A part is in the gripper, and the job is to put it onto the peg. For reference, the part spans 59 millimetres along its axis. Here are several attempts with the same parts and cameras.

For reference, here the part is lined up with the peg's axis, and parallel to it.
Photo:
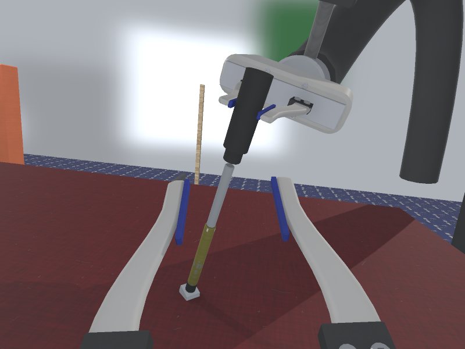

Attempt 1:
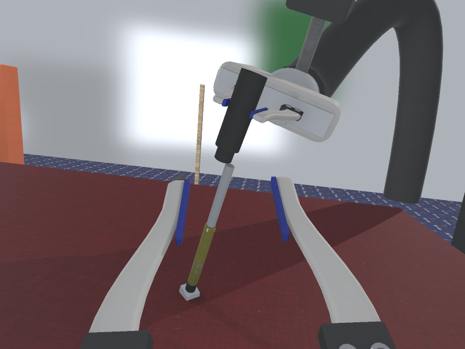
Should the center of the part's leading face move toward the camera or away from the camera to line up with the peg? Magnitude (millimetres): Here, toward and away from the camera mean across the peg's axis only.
toward, 1.3 mm
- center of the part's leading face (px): (222, 159)
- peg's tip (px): (229, 165)
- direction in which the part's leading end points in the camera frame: [-0.34, 0.85, 0.40]

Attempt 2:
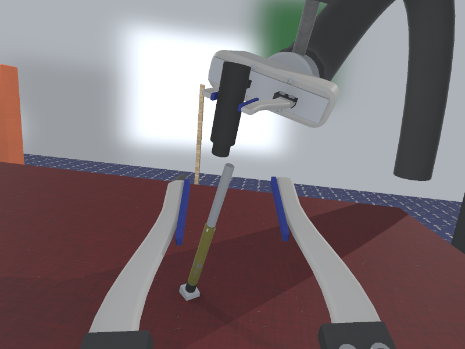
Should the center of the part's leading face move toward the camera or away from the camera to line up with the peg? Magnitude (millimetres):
toward, 5.5 mm
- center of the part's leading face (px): (220, 153)
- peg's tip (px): (229, 165)
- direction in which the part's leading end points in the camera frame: [-0.20, 0.88, 0.43]

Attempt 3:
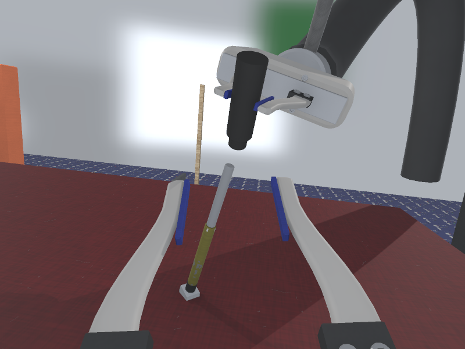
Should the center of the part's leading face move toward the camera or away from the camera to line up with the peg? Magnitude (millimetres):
toward, 3.4 mm
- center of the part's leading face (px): (237, 144)
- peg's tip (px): (229, 165)
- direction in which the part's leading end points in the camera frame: [-0.13, 0.70, 0.71]

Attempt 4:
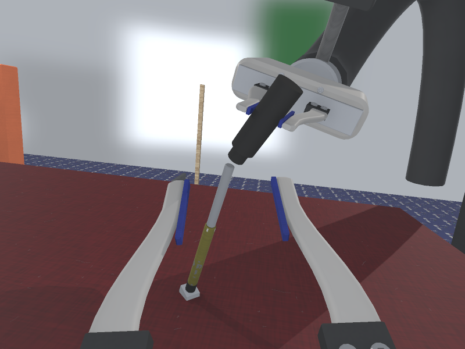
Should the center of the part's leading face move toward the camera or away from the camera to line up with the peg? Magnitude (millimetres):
away, 2.2 mm
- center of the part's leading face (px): (235, 158)
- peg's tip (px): (229, 165)
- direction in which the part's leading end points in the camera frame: [-0.51, 0.67, 0.53]

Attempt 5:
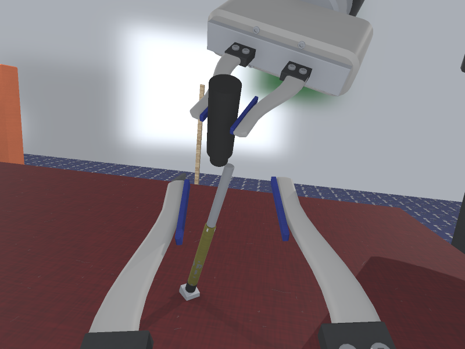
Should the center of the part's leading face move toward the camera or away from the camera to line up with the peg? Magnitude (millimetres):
away, 2.7 mm
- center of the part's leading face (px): (218, 160)
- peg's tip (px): (229, 165)
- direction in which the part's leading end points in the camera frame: [-0.09, 0.62, 0.78]

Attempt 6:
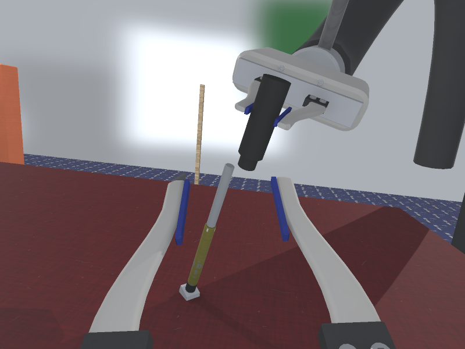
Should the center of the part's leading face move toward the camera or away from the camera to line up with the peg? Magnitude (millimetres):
away, 1.4 mm
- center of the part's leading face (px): (246, 166)
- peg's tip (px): (229, 165)
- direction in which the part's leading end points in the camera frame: [-0.28, 0.84, 0.47]

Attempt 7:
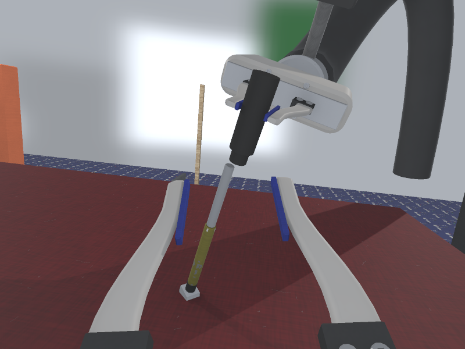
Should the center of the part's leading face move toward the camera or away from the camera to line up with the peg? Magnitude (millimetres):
toward, 1.2 mm
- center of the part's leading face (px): (237, 161)
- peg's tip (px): (229, 165)
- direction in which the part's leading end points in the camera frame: [-0.28, 0.84, 0.47]
